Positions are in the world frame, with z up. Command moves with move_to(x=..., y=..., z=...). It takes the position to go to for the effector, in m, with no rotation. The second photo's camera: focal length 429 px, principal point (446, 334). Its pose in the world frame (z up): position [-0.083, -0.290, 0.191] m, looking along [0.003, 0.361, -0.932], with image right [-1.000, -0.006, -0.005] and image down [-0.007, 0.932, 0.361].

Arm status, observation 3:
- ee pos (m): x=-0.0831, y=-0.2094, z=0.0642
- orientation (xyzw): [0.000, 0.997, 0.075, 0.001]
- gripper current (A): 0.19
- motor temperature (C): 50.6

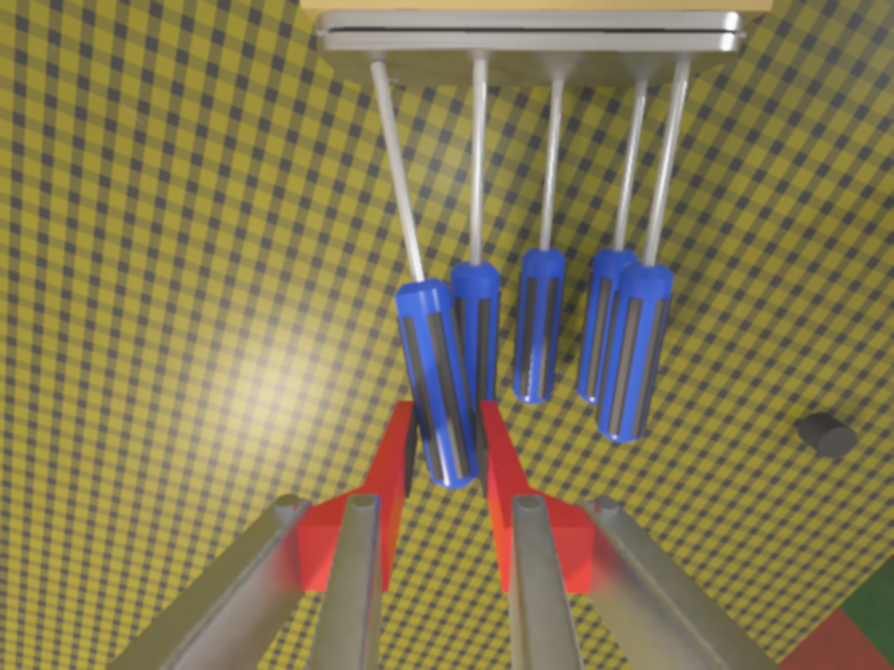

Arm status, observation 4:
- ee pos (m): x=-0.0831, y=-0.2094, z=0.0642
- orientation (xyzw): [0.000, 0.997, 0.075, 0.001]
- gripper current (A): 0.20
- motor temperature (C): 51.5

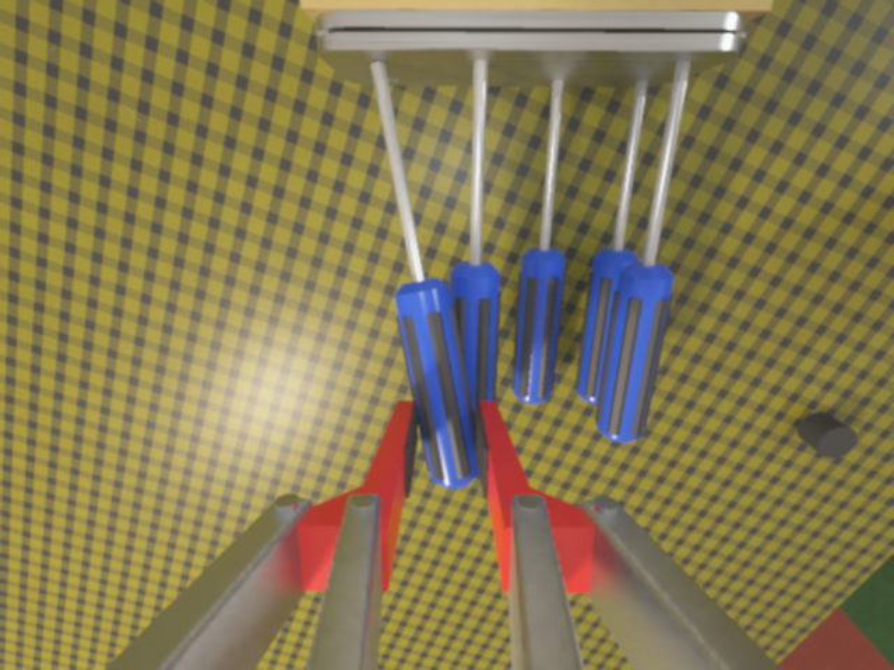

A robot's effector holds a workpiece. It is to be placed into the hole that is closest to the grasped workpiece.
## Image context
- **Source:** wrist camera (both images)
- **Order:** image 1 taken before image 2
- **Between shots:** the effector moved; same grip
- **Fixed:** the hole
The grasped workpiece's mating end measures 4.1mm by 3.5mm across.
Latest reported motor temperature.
51.5 C
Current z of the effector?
0.0642
